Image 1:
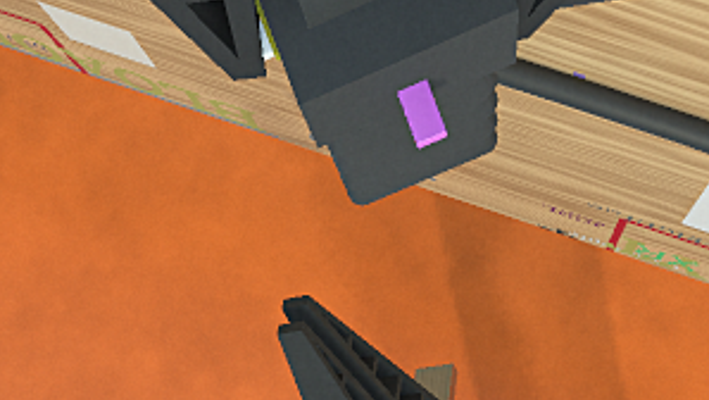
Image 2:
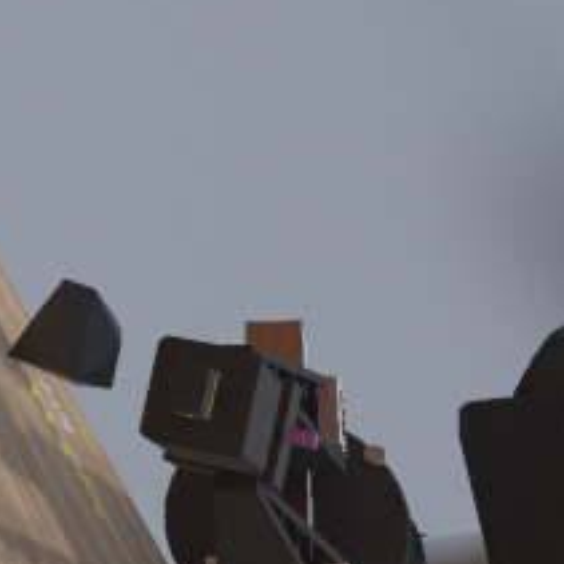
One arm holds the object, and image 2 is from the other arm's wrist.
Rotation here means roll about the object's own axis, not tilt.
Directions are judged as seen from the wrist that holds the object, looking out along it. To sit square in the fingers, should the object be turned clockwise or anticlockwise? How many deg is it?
clockwise, 13 degrees
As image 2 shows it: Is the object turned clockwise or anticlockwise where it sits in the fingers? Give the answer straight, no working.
clockwise
